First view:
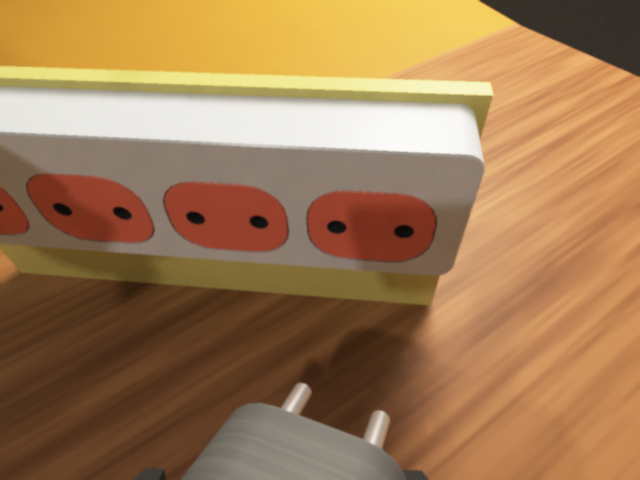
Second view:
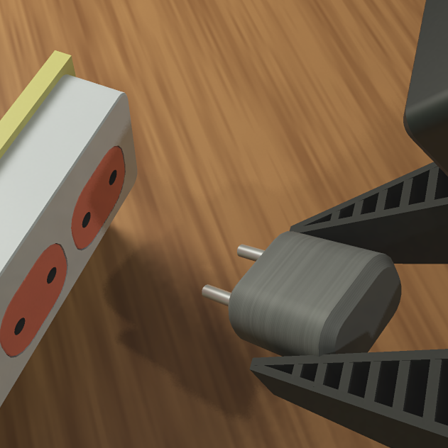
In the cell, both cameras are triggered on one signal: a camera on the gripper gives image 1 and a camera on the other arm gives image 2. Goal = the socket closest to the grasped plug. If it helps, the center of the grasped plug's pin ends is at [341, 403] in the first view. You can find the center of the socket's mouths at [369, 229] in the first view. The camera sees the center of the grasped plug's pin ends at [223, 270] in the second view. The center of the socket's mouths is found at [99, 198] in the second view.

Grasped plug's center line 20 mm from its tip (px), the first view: [311, 467]
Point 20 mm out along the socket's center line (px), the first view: [366, 287]
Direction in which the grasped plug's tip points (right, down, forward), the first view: [0.33, -0.30, 0.89]
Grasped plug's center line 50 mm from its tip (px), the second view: [352, 312]
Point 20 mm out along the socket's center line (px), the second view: [153, 218]
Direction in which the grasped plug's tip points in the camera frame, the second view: [-0.66, -0.21, 0.72]
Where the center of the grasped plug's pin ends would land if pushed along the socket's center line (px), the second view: [97, 222]
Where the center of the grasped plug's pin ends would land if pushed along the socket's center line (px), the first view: [354, 248]
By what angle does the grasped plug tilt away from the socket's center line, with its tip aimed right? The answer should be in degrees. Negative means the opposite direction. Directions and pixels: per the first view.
13
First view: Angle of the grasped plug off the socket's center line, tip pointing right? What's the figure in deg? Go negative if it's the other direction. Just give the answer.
13
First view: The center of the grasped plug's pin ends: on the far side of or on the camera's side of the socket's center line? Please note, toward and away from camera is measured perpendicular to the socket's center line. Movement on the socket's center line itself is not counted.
Far side
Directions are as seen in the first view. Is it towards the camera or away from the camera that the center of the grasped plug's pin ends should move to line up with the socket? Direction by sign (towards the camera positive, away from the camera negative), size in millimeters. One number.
9.0
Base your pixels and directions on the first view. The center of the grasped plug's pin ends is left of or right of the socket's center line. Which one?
Left
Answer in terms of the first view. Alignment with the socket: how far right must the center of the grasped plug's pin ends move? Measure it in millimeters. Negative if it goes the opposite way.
4.2
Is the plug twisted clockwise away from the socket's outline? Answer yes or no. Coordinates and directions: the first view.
Yes
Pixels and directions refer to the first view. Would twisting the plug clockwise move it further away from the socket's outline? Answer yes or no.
Yes
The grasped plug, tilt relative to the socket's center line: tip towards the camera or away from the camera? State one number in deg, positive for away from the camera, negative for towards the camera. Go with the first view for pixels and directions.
30
